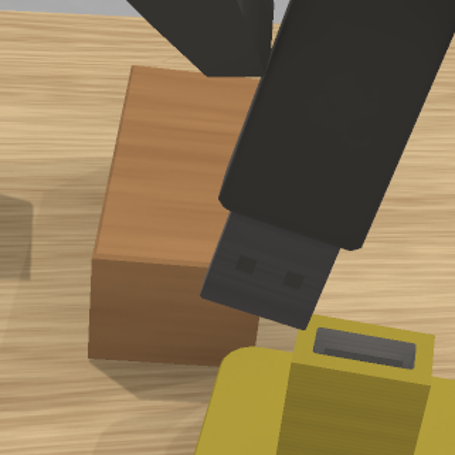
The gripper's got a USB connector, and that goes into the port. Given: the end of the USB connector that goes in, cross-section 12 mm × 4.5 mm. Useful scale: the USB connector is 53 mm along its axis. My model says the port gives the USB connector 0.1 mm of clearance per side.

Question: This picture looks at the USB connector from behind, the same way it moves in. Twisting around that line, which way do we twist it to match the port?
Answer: Clockwise.
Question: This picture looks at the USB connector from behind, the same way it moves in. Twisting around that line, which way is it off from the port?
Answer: Counterclockwise.
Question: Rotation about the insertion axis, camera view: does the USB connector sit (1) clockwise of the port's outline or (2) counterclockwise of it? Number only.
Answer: 2
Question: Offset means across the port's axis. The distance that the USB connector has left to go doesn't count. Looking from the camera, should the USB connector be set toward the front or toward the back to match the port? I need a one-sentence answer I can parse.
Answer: It should be set toward the back.
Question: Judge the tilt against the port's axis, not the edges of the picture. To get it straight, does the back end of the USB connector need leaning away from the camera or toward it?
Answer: Toward the camera
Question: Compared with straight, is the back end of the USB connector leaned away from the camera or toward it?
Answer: Away from the camera
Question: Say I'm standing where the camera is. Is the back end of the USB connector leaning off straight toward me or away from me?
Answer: Away
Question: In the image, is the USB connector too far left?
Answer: Yes
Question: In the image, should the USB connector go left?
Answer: No
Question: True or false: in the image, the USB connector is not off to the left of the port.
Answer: False
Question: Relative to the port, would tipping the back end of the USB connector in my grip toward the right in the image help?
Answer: No
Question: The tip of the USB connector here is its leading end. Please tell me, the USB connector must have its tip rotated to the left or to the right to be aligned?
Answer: To the right.
